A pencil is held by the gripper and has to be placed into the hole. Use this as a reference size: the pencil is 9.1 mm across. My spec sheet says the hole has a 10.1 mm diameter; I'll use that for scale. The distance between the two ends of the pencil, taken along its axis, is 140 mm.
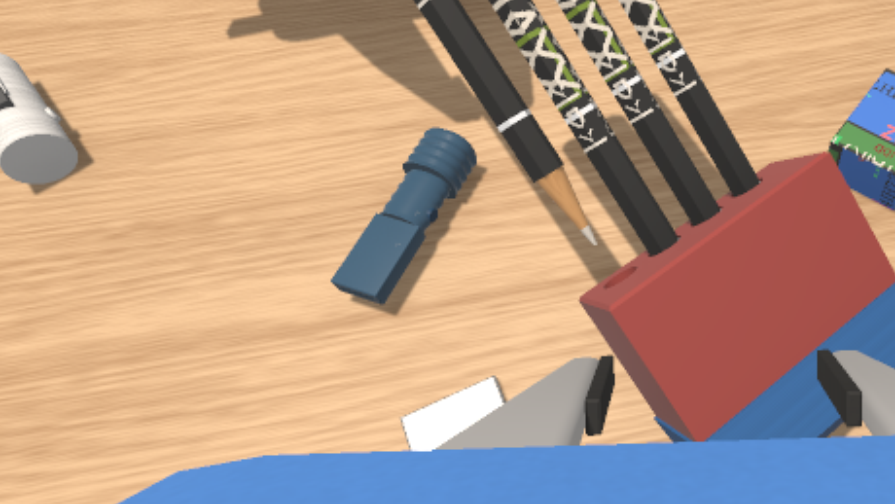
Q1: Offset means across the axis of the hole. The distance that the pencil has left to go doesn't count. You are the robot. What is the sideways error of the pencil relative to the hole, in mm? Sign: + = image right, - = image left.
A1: -0.7 mm

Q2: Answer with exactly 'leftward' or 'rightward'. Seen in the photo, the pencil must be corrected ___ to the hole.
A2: rightward

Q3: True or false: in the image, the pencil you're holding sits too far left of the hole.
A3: True
